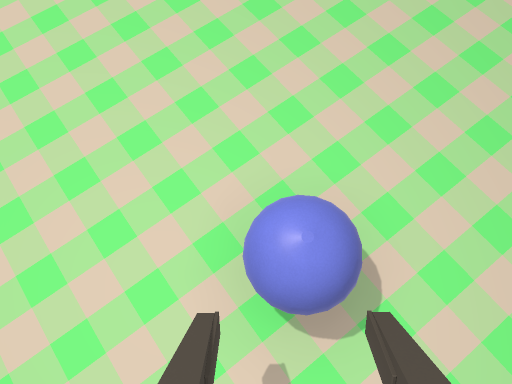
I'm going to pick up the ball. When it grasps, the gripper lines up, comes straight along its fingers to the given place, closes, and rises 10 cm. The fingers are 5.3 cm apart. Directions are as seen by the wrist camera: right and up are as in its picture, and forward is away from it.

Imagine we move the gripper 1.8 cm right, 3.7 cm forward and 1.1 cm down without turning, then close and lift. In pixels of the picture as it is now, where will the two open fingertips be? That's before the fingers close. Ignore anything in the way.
(265, 319) and (381, 318)

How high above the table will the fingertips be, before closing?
1.8 cm

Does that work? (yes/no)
no

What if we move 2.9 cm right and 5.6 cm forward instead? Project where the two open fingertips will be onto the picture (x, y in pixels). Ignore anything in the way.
(287, 285) and (392, 284)
